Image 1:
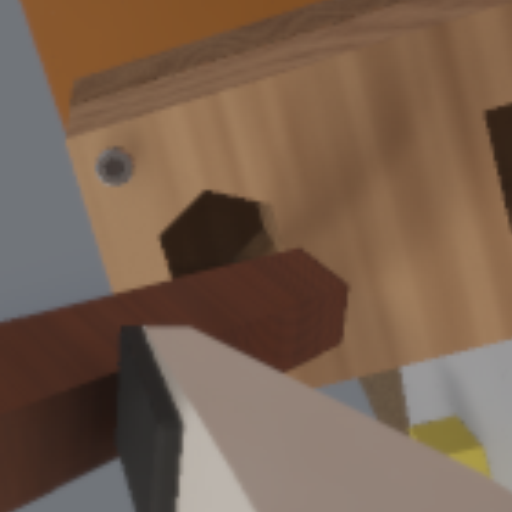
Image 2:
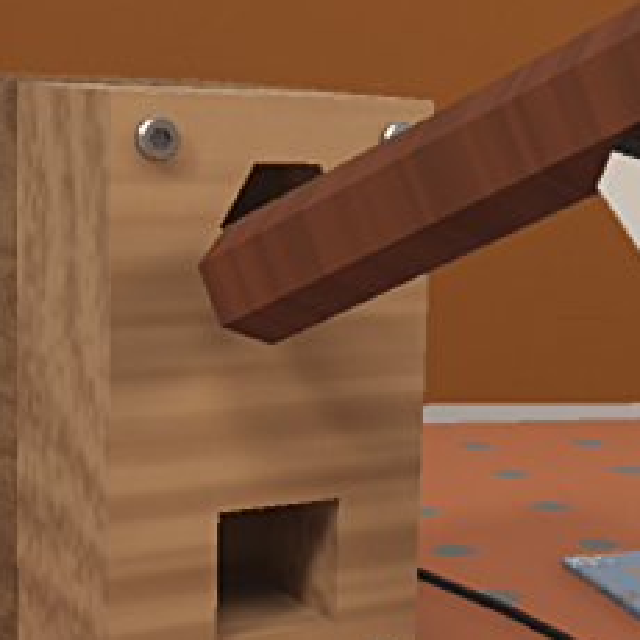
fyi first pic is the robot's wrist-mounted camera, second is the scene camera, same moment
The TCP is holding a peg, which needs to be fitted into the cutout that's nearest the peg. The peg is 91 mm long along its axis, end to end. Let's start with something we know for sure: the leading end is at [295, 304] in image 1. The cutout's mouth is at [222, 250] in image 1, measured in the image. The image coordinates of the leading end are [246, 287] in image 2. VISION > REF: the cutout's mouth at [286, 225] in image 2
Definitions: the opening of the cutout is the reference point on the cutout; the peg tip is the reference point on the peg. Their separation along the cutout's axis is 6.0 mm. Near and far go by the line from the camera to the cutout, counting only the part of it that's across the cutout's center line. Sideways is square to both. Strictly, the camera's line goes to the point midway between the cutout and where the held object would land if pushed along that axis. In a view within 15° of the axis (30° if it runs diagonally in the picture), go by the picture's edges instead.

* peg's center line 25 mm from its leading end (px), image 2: [385, 216]
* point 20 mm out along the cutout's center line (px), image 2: [362, 242]
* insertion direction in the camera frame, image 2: [-0.58, -0.15, 0.80]
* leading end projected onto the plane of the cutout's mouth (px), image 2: [226, 280]
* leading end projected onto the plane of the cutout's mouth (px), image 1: [287, 291]

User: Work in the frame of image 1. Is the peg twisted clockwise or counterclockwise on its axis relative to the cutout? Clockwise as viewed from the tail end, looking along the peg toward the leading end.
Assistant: clockwise

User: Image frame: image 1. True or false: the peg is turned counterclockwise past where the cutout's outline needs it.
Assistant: False

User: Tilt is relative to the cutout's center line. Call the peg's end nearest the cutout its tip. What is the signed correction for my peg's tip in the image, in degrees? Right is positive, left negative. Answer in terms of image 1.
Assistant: -21.6°

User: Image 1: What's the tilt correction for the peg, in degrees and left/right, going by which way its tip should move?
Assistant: 21.6° left

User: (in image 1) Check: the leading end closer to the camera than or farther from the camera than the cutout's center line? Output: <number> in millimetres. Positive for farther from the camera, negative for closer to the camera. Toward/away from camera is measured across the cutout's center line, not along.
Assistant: 9.3

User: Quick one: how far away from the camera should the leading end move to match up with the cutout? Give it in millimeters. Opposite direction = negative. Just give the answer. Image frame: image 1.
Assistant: -9.3

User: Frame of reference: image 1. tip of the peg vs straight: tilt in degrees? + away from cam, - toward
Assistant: +22.3°

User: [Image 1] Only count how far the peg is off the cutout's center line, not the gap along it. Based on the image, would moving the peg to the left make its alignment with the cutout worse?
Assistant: No

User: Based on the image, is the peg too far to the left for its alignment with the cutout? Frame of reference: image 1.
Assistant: No
